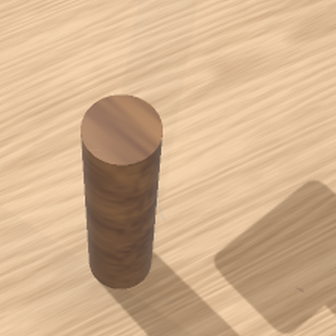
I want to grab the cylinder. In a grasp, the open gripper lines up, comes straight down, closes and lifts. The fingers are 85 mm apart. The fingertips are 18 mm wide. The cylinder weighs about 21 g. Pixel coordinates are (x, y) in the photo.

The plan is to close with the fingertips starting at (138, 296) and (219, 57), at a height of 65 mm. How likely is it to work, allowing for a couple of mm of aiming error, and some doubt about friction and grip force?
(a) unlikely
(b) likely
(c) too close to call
c
